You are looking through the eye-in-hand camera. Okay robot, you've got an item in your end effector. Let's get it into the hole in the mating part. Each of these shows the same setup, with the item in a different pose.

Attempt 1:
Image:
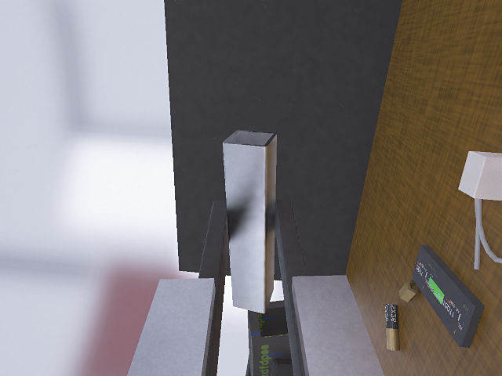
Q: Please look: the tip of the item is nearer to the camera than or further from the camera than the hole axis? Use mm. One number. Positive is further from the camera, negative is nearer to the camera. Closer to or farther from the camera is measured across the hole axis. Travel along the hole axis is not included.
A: 2.7

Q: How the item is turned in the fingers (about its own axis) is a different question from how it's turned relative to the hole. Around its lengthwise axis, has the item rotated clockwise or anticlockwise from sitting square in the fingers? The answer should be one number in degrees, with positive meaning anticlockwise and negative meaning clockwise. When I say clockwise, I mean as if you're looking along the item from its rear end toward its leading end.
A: -18

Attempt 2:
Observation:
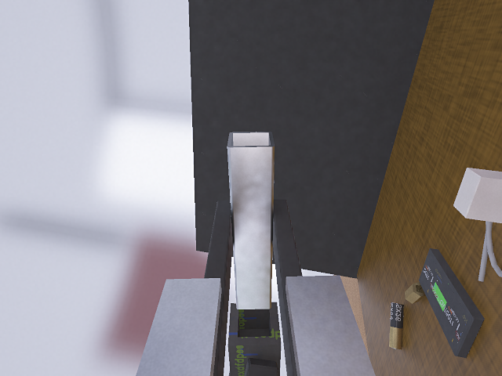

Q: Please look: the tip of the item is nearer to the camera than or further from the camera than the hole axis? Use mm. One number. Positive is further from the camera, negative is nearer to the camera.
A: 0.0

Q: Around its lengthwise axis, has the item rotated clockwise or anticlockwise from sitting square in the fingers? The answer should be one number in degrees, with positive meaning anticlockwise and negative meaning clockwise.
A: 0

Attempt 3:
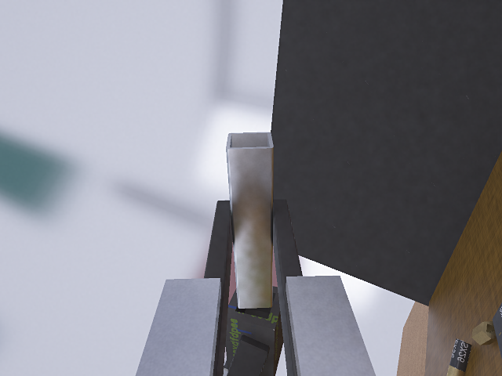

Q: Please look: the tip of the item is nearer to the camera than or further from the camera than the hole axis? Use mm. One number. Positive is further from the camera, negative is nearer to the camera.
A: -2.5

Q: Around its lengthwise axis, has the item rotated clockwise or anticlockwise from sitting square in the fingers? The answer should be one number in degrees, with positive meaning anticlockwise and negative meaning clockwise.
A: 0

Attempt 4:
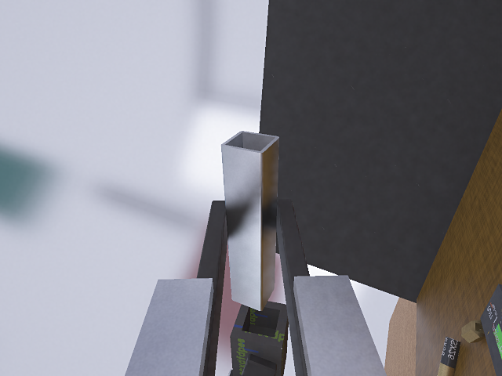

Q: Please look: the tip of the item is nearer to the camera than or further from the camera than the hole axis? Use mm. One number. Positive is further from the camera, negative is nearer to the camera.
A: 2.0

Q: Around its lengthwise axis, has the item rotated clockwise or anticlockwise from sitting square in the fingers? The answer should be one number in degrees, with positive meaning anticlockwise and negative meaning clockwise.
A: -26

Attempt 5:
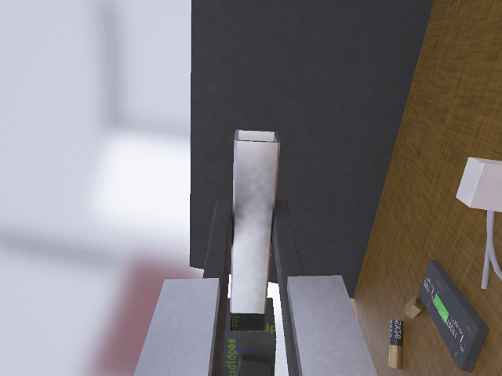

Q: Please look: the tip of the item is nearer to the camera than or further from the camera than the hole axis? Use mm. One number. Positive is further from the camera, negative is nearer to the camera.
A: 1.9

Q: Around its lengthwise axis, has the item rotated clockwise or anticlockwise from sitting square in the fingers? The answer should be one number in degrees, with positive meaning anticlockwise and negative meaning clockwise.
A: 0

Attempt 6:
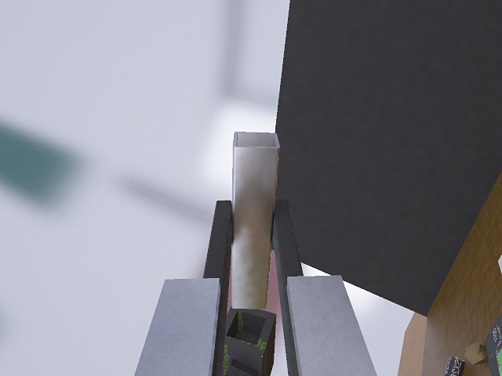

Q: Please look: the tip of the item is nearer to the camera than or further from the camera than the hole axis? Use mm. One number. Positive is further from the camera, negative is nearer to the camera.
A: -0.6

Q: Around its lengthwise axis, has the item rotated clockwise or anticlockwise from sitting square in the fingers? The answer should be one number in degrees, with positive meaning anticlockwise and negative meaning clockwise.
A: 0

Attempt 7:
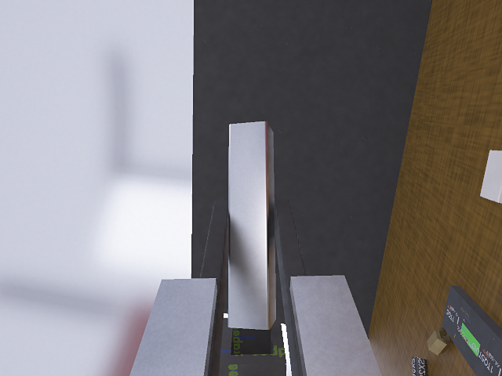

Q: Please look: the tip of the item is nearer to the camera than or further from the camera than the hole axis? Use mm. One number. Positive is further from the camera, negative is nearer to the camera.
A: -2.2

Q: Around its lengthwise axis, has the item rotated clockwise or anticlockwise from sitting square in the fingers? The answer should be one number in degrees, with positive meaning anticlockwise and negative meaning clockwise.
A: -13

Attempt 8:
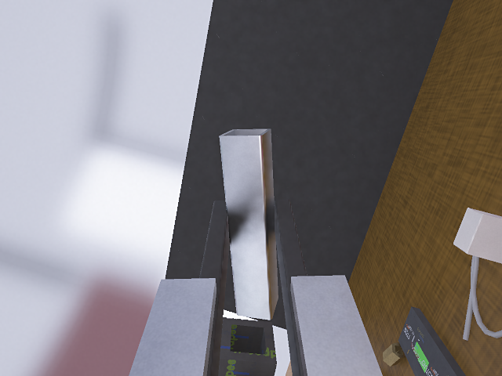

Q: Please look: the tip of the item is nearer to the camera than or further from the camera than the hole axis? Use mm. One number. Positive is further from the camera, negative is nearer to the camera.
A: 1.1

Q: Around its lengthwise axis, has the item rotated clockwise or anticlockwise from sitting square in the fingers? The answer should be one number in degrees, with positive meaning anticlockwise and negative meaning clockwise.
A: -16
